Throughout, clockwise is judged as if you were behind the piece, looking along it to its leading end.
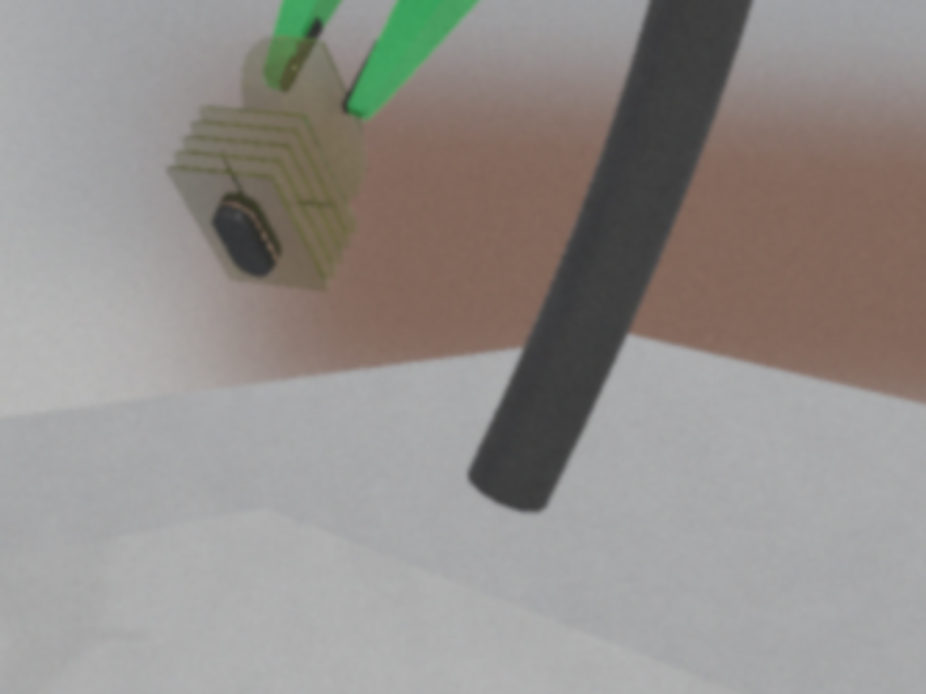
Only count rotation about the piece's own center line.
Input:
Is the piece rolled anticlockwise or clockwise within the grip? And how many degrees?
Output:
17 deg clockwise

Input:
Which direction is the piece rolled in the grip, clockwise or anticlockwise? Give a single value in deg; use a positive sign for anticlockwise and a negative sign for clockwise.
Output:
-17
